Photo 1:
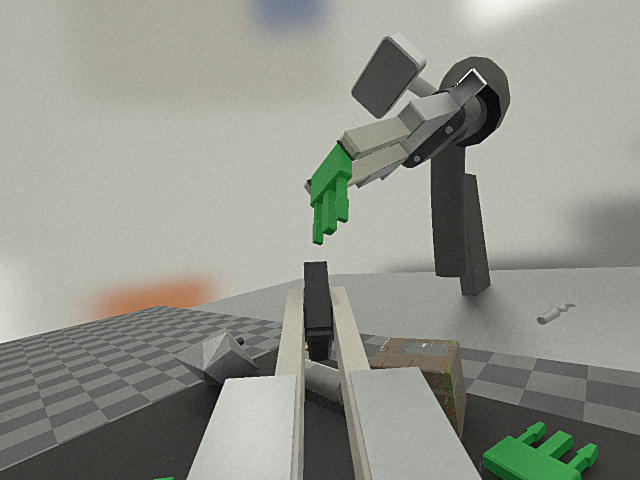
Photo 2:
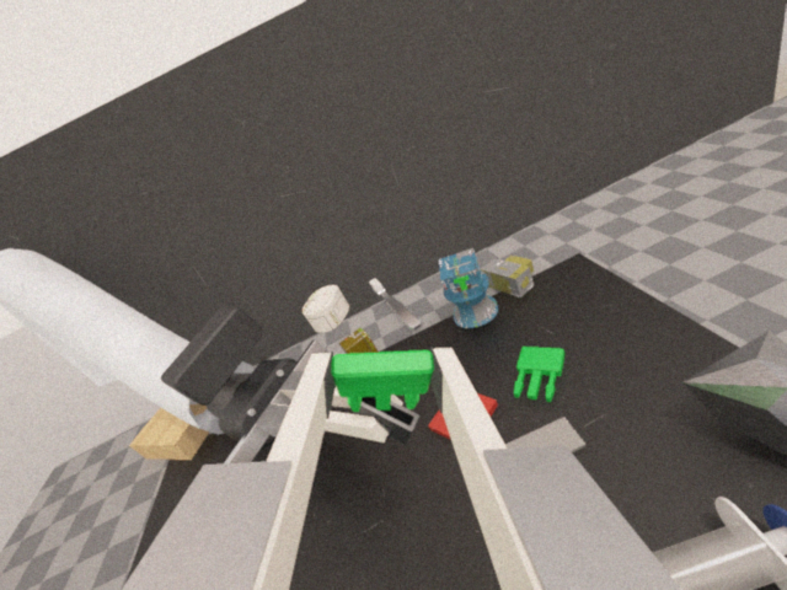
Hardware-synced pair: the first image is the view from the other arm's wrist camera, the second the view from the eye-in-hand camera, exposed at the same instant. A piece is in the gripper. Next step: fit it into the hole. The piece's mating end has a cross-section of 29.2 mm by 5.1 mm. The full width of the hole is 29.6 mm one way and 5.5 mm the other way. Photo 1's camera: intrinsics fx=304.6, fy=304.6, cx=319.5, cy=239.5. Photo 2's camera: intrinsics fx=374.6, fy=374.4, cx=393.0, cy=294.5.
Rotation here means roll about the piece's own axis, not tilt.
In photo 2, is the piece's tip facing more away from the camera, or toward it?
Away
